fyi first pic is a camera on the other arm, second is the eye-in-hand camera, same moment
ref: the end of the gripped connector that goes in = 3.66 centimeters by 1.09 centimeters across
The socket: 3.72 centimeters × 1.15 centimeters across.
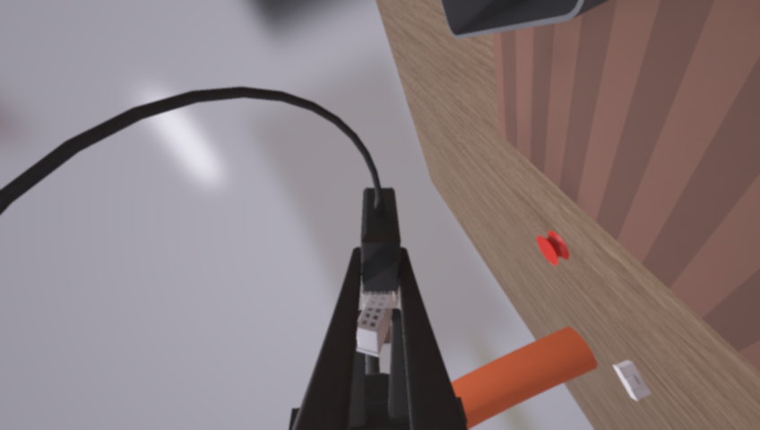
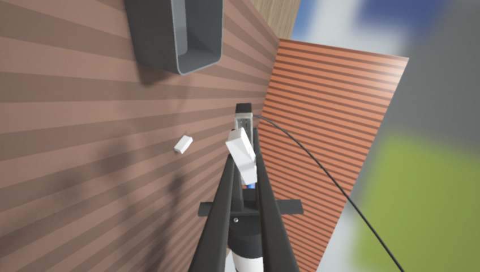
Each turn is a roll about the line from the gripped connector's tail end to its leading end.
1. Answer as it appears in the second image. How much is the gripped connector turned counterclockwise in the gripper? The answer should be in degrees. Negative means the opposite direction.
22
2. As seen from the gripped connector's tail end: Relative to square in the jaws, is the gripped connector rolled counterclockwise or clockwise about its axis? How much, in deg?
22° counterclockwise
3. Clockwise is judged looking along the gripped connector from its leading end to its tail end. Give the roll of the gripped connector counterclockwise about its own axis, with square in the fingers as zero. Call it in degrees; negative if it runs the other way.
-22
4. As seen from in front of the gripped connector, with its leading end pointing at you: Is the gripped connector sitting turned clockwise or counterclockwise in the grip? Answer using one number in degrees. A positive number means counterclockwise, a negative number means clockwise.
-22
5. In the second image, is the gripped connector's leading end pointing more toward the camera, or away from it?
Away
